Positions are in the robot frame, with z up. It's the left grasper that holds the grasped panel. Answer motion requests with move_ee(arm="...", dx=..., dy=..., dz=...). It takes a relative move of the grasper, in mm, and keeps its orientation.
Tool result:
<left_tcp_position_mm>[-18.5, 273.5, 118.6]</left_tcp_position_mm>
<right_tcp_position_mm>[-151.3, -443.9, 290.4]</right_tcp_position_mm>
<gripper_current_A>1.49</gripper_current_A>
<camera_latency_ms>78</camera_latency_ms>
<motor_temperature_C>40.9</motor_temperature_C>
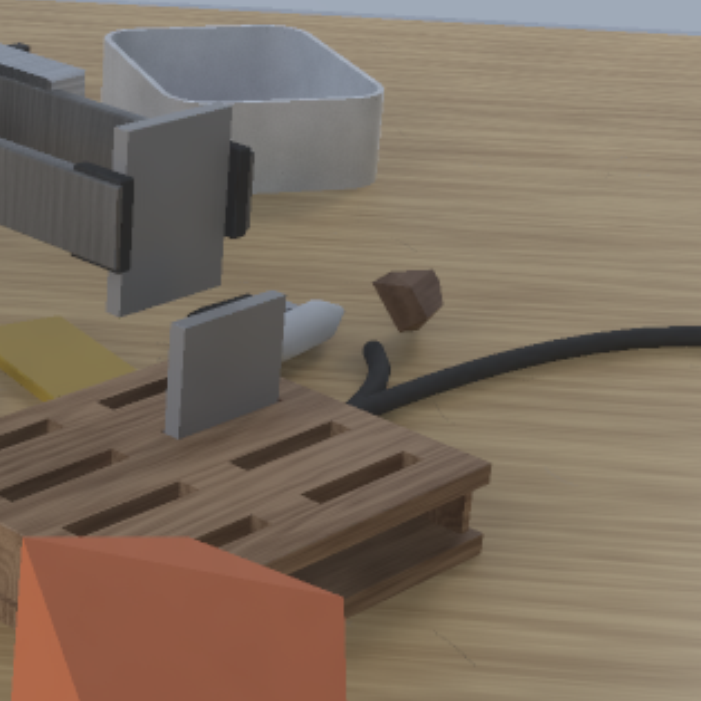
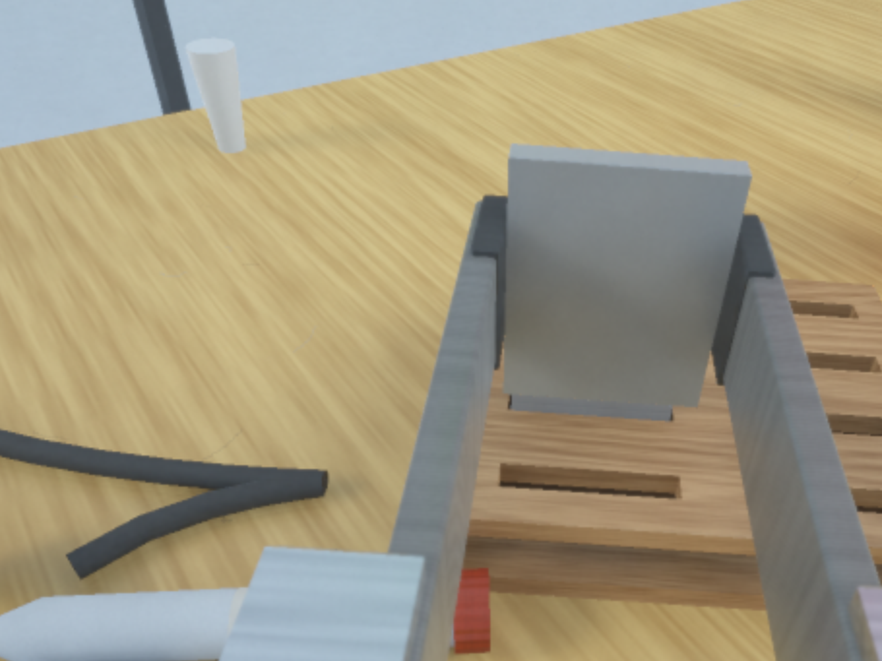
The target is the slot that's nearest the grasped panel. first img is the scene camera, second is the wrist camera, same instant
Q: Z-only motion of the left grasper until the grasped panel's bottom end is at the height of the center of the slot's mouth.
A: move_ee(arm="left", dx=0.0, dy=0.0, dz=-26.4)
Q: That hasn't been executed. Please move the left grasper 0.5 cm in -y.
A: move_ee(arm="left", dx=0.0, dy=-5.0, dz=0.0)
